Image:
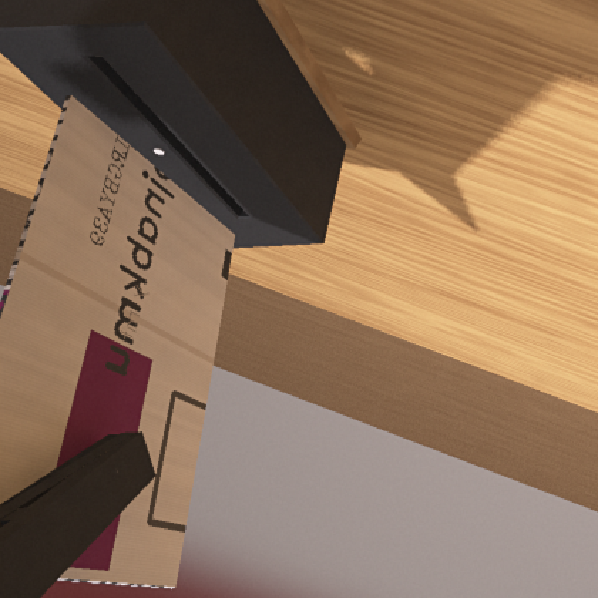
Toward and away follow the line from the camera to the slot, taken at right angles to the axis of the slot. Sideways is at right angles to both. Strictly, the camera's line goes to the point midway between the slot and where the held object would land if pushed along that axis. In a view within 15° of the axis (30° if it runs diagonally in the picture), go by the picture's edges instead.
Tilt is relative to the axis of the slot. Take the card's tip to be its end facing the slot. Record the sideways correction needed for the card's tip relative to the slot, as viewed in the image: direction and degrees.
Right, 5°
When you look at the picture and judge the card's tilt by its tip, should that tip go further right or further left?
The tip should go further right.
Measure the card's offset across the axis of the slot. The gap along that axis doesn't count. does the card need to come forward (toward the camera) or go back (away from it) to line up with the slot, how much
back, 1.6 mm
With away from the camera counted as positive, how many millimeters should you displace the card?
1.6 mm
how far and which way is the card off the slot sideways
1.1 mm left
